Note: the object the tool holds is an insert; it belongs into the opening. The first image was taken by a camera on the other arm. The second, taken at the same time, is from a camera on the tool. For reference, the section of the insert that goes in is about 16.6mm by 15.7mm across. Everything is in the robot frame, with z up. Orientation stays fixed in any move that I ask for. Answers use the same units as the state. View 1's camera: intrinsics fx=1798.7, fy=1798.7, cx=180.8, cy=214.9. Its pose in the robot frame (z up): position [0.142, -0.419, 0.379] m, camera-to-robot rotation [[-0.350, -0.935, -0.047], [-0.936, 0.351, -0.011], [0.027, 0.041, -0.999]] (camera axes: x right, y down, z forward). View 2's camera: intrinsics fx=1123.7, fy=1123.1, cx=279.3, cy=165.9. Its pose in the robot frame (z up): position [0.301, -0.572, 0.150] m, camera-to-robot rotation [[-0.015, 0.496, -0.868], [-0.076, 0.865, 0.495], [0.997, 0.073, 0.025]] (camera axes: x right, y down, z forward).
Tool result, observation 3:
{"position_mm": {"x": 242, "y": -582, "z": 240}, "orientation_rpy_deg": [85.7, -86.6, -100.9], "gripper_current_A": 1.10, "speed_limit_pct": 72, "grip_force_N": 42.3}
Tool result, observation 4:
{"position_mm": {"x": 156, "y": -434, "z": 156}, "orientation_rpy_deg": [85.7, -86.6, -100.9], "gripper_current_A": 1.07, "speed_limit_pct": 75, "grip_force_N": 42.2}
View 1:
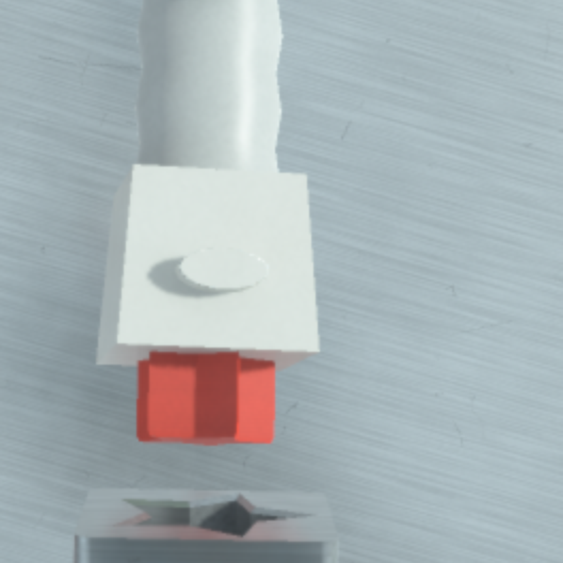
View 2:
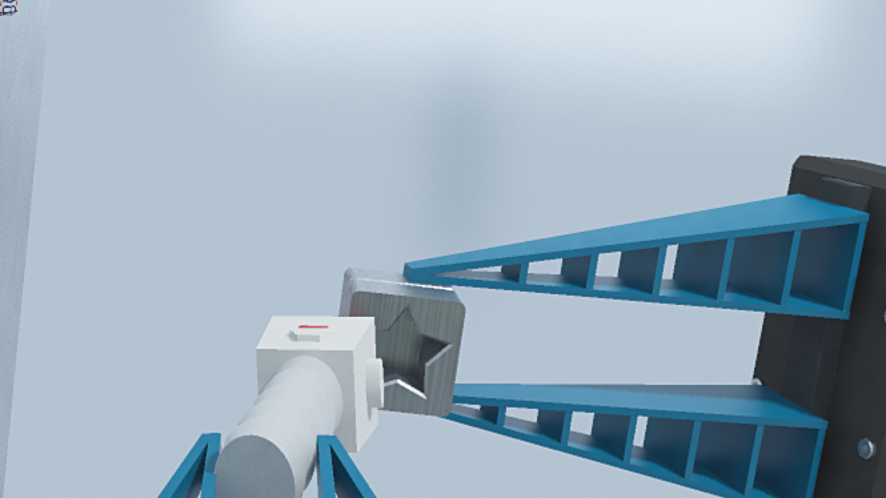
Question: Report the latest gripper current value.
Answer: 1.07 A

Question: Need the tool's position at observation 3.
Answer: {"x": 242, "y": -582, "z": 240}

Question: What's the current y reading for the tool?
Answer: -434

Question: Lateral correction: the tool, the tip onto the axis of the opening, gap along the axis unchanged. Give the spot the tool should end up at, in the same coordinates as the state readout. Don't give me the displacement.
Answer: {"x": 156, "y": -434, "z": 172}
